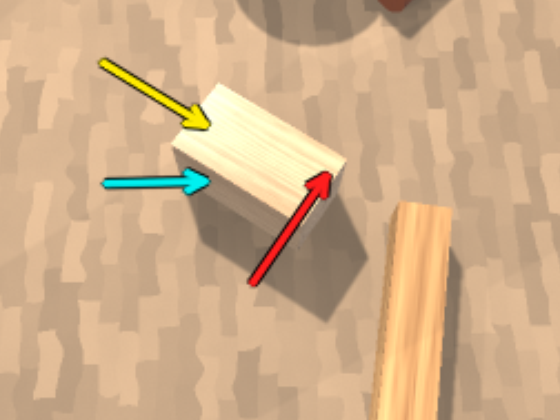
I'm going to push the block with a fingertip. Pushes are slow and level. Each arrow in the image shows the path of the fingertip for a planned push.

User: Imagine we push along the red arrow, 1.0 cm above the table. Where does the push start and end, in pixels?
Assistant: From (252, 282) to (326, 176)

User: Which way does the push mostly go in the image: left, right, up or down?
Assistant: up

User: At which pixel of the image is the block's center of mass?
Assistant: (258, 168)

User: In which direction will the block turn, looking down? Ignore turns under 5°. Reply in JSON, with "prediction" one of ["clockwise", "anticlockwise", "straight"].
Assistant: {"prediction": "anticlockwise"}
